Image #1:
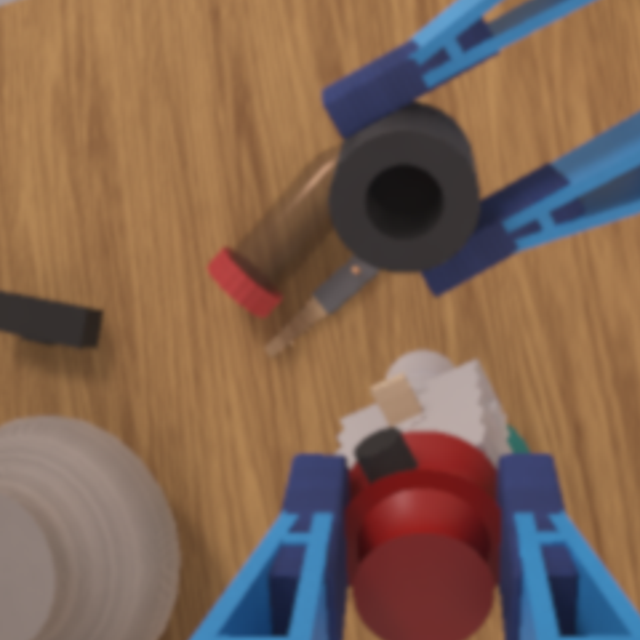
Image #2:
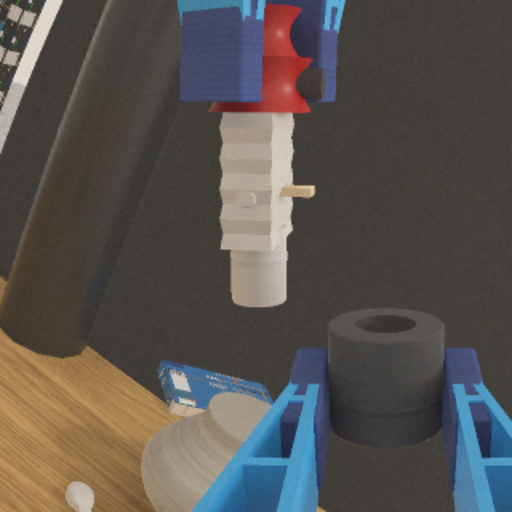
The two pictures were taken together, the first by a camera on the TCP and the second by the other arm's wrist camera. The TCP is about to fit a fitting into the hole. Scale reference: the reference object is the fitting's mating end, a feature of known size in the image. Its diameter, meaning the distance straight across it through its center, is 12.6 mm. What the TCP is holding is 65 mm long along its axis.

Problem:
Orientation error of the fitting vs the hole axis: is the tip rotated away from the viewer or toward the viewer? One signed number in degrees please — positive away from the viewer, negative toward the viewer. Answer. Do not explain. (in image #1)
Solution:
2

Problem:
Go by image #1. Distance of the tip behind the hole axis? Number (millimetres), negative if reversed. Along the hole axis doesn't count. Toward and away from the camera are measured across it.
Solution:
31.2

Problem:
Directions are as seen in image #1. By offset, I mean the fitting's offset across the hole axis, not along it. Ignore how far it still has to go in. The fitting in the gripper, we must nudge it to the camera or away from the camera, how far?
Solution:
To the camera, 31.2 mm.
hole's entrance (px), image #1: (404, 202)
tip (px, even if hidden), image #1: (423, 384)
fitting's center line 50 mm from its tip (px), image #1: (423, 532)
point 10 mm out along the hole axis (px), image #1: (403, 220)
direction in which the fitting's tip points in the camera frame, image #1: [-0.03, -0.34, 0.94]
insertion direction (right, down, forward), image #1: [-0.03, -0.38, 0.93]
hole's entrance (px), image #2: (385, 323)
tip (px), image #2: (259, 299)
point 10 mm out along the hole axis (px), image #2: (385, 277)
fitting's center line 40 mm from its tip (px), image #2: (259, 122)
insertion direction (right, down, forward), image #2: [0.00, 0.97, 0.23]
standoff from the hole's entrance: 1.8 mm
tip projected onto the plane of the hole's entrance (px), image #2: (259, 307)
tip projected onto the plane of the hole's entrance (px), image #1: (423, 379)

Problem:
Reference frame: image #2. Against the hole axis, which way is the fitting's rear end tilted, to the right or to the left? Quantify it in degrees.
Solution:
right, 2 degrees
